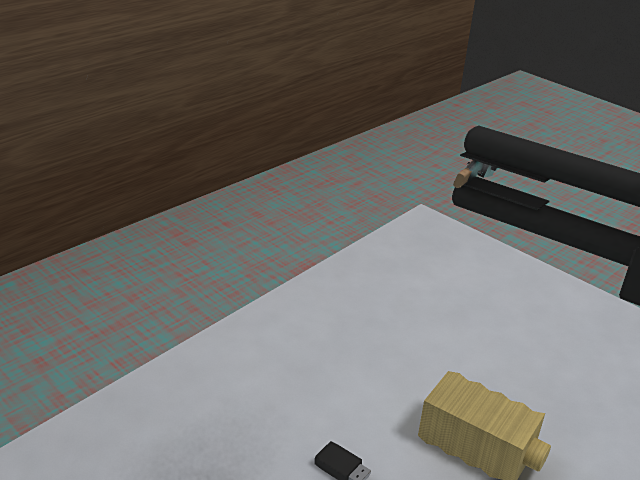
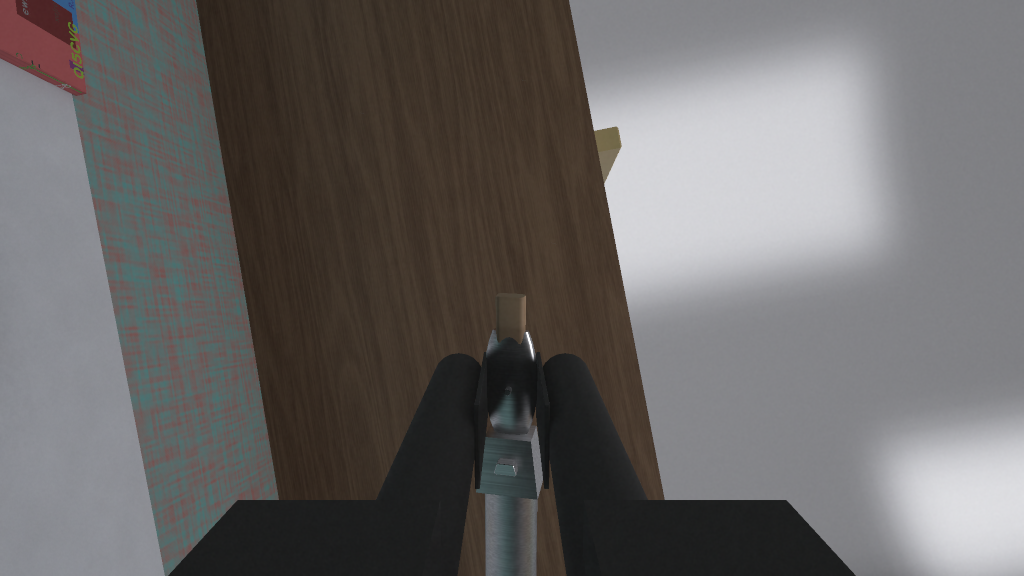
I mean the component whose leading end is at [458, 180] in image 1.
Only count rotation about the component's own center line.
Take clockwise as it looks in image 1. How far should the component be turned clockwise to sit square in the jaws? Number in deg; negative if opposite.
-11
